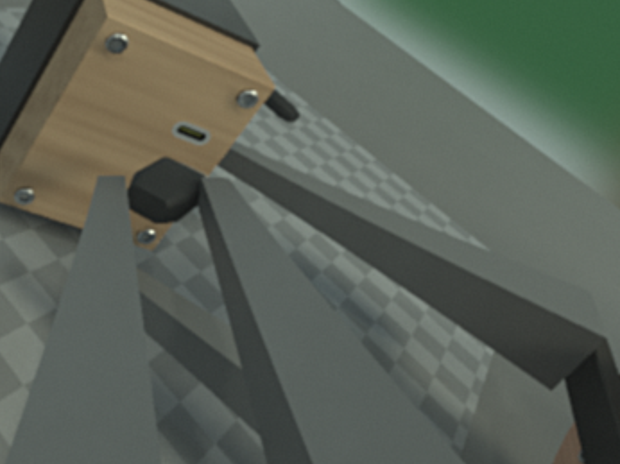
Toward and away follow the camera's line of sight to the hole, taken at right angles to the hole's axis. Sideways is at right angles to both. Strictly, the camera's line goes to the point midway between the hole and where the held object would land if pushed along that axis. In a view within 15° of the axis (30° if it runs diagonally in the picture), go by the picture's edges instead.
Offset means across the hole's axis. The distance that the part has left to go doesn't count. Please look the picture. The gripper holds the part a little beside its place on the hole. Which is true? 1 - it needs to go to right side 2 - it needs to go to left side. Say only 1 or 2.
1
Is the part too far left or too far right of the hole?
left
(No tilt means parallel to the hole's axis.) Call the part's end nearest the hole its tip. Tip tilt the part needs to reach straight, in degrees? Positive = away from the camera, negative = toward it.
-35°
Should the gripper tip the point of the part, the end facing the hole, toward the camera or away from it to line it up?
Toward the camera
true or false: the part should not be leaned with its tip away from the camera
true
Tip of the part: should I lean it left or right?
Left.
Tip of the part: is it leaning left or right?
Right.
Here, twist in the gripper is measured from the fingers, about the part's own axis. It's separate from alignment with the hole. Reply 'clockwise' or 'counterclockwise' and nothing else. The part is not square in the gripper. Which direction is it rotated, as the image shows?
clockwise
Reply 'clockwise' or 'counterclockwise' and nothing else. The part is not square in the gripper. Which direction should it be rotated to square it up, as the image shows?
counterclockwise
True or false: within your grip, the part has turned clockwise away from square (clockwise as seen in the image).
True
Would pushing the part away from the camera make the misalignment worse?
No
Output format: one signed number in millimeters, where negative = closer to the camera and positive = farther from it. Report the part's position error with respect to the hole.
-2
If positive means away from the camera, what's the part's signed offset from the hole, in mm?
-2 mm
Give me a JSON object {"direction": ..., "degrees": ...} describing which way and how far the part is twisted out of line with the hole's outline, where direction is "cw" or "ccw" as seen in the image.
{"direction": "ccw", "degrees": 14}
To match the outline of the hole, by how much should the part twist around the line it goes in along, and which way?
Clockwise, 14°.
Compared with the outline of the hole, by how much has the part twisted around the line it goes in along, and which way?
Anticlockwise, 14°.
